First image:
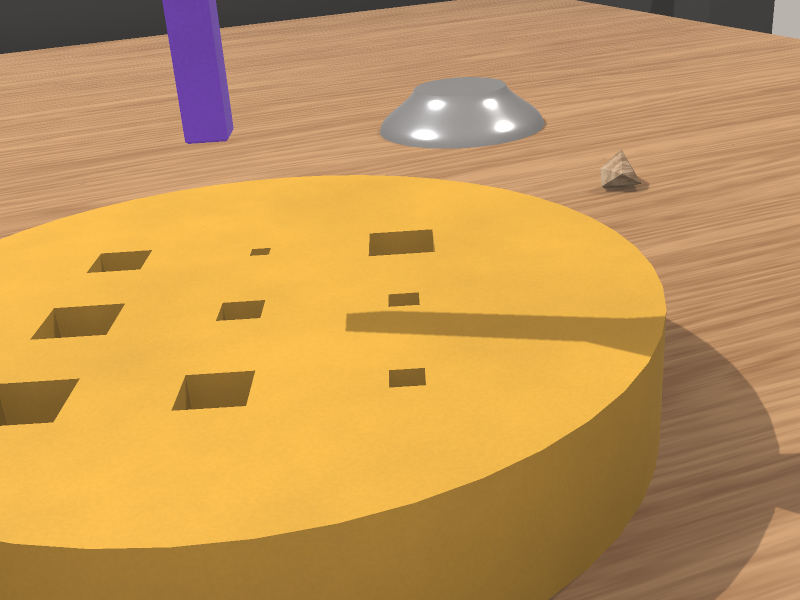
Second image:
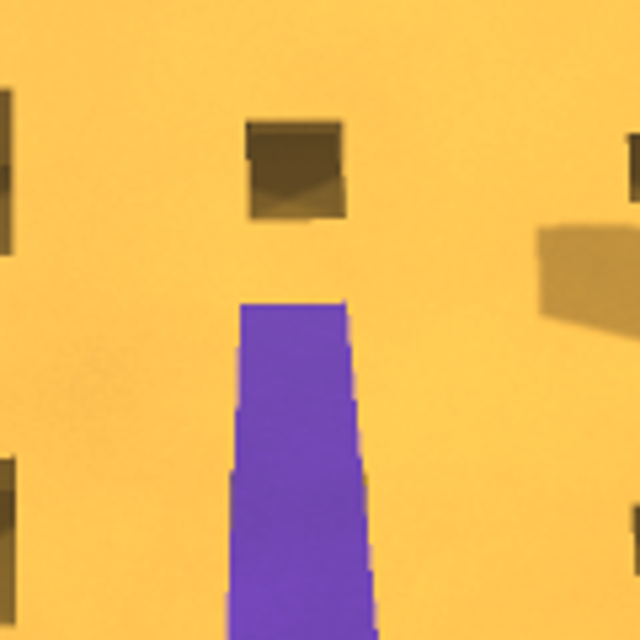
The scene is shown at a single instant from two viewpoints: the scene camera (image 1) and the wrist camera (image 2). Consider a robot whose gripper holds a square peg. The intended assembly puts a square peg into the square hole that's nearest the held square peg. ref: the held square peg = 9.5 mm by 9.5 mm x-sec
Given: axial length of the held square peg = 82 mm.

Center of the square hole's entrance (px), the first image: [241, 310]
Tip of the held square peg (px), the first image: [210, 137]
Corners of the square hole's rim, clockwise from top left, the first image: [222, 302], [265, 299], [260, 318], [215, 321]
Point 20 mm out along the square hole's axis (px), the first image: [229, 234]
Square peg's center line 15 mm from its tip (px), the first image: [200, 70]
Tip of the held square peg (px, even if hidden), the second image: [294, 354]
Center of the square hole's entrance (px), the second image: [295, 170]
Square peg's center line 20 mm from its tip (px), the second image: [297, 449]
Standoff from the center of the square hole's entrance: 44 mm
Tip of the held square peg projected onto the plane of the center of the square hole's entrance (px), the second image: [291, 200]
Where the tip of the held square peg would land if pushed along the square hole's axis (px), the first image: [236, 316]
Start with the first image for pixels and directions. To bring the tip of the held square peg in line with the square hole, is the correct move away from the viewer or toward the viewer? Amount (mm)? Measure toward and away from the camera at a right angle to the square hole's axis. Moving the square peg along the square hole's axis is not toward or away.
3 mm away
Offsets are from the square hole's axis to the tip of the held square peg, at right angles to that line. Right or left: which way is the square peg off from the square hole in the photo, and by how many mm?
Left, 1 mm
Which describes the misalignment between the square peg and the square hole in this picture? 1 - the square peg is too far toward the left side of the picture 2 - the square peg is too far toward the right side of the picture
1
